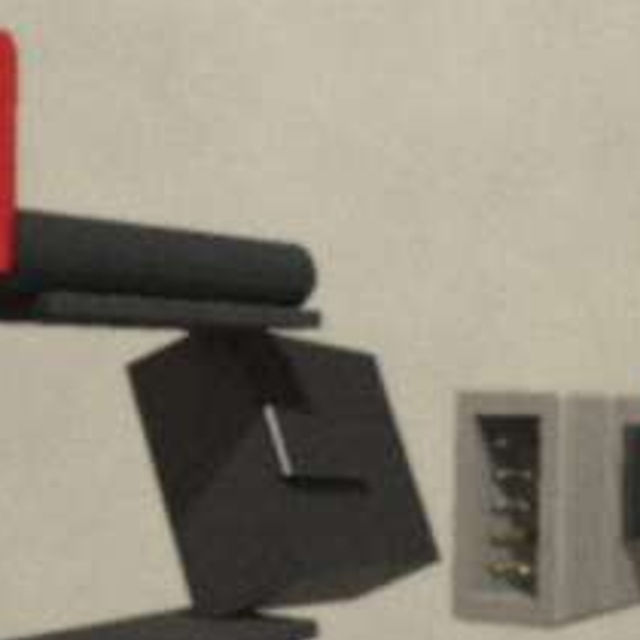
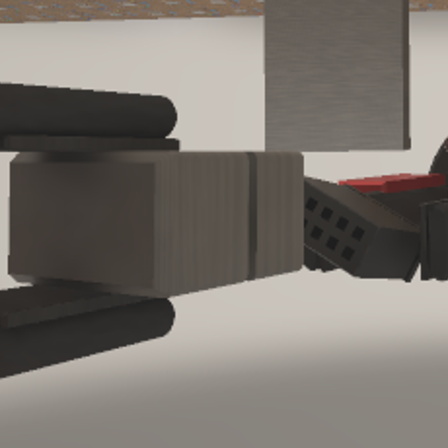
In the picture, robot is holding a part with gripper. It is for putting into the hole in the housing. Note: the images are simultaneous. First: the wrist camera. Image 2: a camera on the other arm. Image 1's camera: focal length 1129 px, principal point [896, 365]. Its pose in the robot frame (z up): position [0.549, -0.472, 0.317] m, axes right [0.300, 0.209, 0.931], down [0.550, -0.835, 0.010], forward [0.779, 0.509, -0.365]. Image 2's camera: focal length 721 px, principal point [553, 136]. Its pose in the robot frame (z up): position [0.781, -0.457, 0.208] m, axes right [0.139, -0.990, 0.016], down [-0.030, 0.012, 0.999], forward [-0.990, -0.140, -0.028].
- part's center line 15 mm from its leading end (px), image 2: [363, 229]
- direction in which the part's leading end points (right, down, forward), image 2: [-0.31, -0.20, -0.93]
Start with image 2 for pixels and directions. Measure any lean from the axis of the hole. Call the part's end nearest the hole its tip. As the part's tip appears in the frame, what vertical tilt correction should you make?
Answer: Tip tilted down
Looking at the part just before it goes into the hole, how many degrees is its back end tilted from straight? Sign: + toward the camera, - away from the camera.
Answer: -6°
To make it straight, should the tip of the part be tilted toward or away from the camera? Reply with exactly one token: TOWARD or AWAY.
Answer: AWAY
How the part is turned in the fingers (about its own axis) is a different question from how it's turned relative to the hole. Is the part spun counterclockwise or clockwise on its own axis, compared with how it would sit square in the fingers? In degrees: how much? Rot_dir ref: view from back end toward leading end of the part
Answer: 24 degrees counterclockwise
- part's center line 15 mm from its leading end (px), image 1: [264, 470]
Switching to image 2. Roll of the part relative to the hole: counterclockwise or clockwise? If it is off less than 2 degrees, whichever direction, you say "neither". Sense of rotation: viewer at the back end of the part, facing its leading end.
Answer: counterclockwise
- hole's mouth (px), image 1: [504, 506]
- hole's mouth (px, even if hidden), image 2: [229, 208]
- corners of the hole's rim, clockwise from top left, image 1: [472, 413], [541, 414], [537, 602], [468, 596]
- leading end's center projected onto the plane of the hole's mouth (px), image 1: [536, 464]
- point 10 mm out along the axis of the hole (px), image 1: [449, 513]
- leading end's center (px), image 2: [321, 223]
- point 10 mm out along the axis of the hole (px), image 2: [276, 204]
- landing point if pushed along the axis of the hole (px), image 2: [202, 238]
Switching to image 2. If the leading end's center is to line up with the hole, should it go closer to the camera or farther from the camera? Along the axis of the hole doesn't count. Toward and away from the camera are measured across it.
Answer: closer
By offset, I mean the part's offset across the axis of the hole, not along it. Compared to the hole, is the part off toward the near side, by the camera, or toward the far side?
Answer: Toward the far side, 6.3 mm.
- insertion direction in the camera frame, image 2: [-0.40, -0.02, -0.92]
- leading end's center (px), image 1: [366, 475]
